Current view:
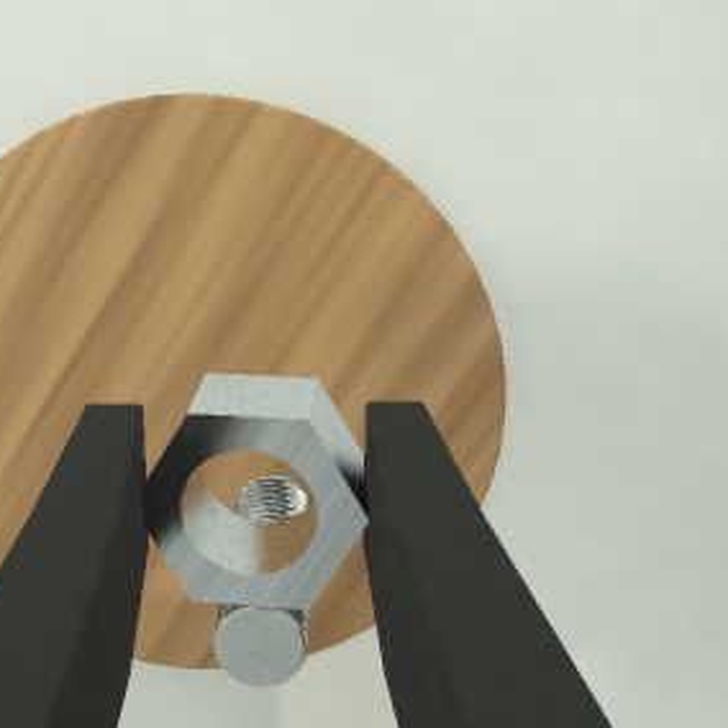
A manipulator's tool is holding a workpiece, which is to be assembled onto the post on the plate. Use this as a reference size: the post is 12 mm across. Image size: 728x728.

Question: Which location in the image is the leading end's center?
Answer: x=262, y=464
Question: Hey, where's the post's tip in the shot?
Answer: x=259, y=648
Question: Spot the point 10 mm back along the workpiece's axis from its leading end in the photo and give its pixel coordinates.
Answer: x=248, y=511
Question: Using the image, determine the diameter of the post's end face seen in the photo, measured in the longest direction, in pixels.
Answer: 93
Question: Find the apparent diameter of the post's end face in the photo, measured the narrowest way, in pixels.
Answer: 81
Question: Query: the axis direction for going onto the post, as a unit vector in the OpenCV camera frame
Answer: [0.09, -0.25, 0.97]
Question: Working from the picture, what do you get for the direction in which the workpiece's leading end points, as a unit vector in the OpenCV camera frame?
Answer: [0.16, -0.25, 0.96]
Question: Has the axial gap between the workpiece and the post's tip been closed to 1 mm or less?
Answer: No
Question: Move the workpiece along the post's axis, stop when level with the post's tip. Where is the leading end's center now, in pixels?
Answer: x=272, y=390
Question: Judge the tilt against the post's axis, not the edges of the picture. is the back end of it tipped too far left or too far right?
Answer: left
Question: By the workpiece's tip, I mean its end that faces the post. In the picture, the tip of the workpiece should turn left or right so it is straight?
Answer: left
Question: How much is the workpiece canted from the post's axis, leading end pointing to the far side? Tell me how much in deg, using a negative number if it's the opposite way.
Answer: -0.6
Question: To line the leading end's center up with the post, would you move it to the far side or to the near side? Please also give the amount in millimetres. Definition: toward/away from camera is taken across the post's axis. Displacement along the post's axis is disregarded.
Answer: 34.2 mm to the far side
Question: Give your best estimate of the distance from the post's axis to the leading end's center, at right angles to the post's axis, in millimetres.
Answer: 34.3
